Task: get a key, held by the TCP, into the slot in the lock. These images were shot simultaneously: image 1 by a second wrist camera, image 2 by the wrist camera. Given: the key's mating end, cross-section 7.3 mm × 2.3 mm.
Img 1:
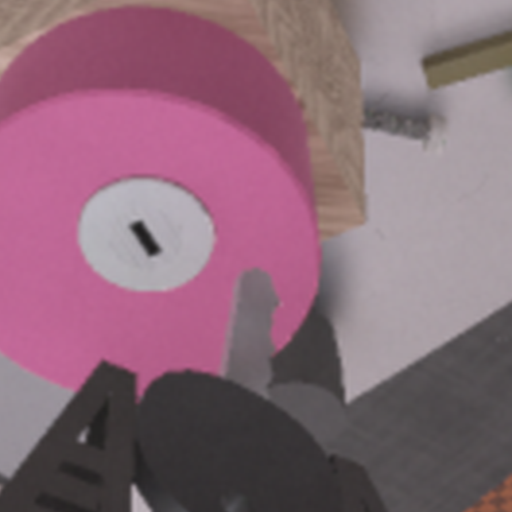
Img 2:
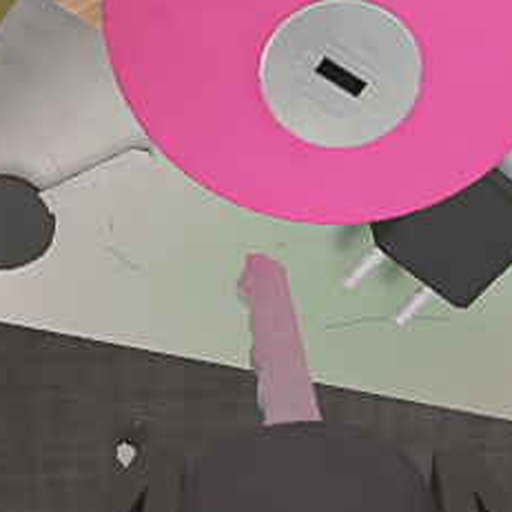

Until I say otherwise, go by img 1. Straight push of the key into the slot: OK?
No. Tilt the key's back end 5° right and 8° away from the camera, pivoting on its tip. Twist it 33° clockwise, as seen from its back end. Shift the key 19 mm left and 10 mm away from the camera. Then guide it straight in.
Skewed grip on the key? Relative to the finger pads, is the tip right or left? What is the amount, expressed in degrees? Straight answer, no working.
right, 9°
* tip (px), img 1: (261, 277)
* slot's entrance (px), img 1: (145, 238)
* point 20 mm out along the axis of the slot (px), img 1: (135, 310)
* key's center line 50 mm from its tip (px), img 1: (232, 496)
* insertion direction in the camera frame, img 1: [0.02, -0.51, 0.86]
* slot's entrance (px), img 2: (340, 77)
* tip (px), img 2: (254, 259)
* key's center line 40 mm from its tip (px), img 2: (301, 489)
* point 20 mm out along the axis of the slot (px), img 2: (349, 138)
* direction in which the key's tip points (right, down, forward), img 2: [-0.16, -0.55, 0.82]
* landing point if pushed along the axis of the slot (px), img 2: (256, 179)
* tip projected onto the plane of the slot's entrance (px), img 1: (258, 196)
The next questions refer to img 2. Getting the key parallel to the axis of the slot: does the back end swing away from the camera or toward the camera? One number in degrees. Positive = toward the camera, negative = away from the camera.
5
